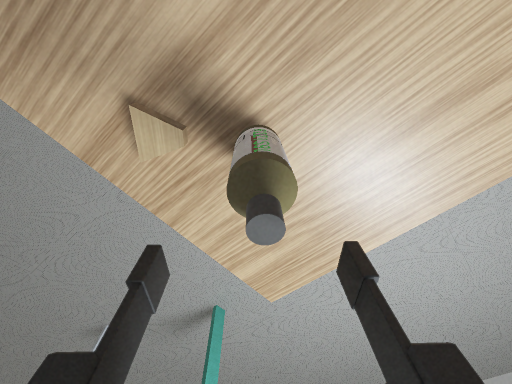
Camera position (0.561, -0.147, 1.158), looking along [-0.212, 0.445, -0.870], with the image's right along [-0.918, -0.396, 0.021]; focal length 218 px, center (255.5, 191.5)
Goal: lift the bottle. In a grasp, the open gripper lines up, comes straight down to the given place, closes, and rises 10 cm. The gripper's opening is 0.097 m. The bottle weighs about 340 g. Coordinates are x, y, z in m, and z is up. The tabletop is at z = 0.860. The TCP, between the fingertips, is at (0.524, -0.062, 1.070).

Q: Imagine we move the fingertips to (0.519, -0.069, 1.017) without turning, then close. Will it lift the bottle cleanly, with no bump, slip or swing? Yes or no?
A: Yes
